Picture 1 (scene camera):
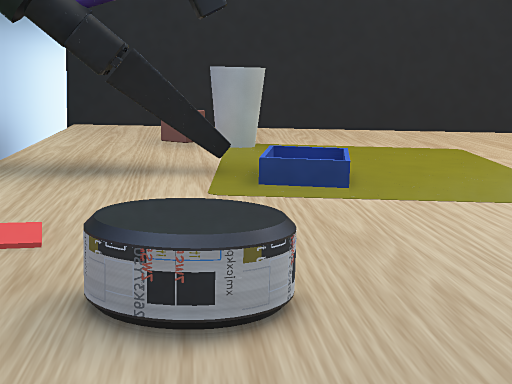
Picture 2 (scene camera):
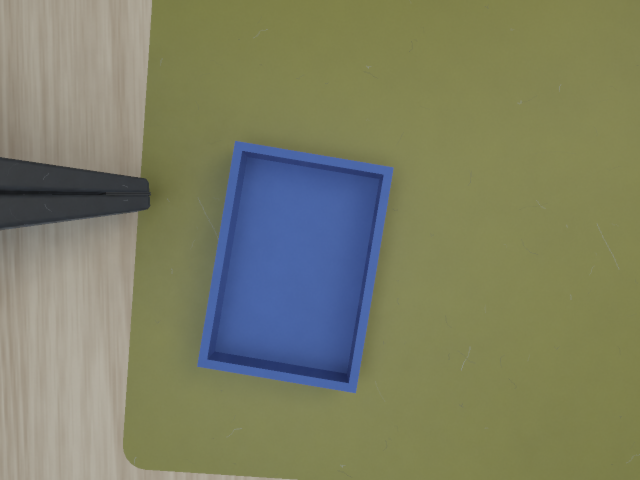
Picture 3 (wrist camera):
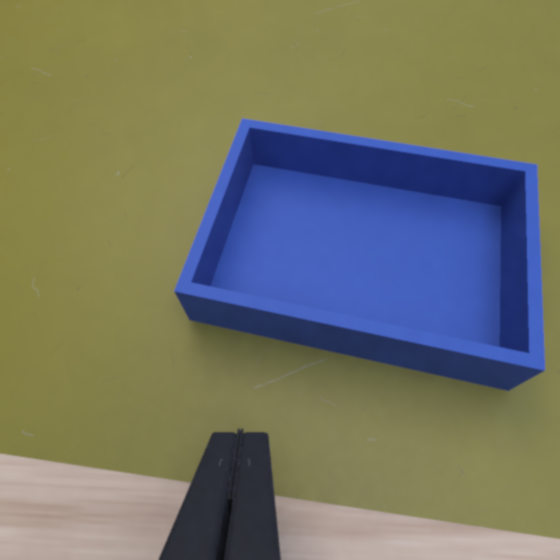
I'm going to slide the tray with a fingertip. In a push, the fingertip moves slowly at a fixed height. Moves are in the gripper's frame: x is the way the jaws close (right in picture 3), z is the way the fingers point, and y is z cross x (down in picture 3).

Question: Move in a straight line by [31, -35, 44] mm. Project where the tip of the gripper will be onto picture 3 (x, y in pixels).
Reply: [347, 264]

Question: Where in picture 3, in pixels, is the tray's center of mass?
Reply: [361, 248]

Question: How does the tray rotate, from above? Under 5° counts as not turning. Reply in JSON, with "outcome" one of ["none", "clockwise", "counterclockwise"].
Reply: {"outcome": "none"}

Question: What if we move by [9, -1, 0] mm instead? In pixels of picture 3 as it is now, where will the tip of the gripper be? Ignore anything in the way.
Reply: [276, 451]

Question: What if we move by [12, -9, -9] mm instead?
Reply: [287, 452]

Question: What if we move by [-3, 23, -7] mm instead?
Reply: [232, 537]

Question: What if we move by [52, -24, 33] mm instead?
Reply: [420, 313]

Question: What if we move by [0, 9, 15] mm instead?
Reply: [248, 437]
